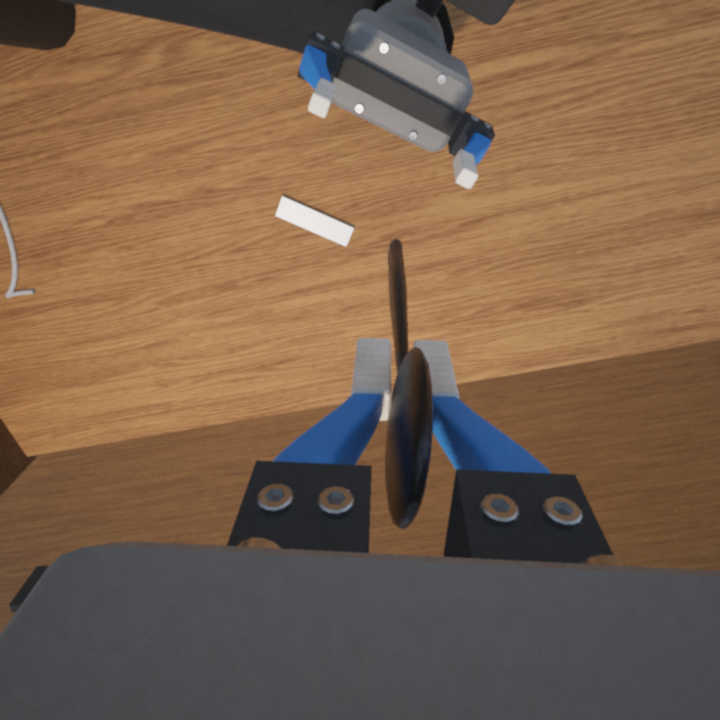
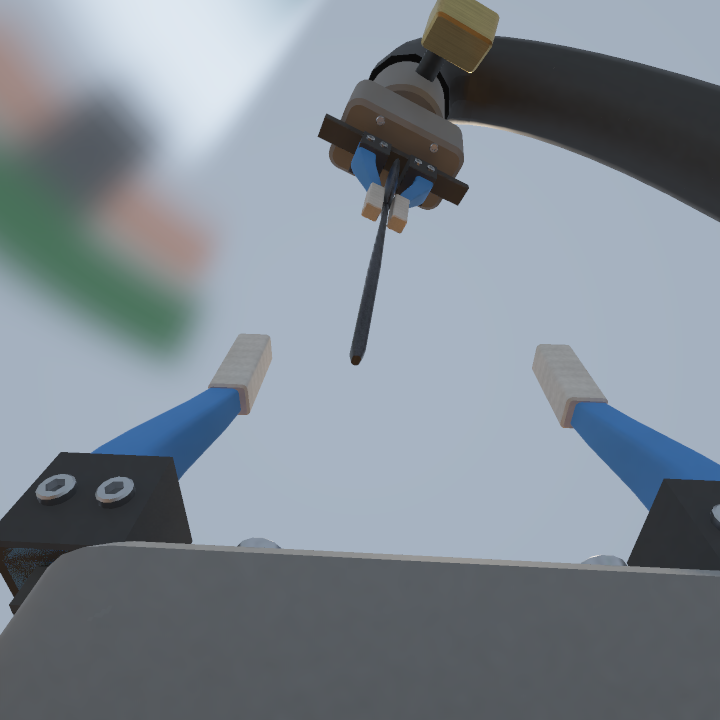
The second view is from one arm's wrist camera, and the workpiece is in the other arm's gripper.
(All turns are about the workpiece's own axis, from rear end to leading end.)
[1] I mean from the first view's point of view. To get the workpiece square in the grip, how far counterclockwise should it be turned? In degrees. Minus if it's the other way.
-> 10
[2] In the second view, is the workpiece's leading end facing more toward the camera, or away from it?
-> toward
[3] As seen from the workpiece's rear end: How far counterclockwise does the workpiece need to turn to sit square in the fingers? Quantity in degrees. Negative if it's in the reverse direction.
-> 10
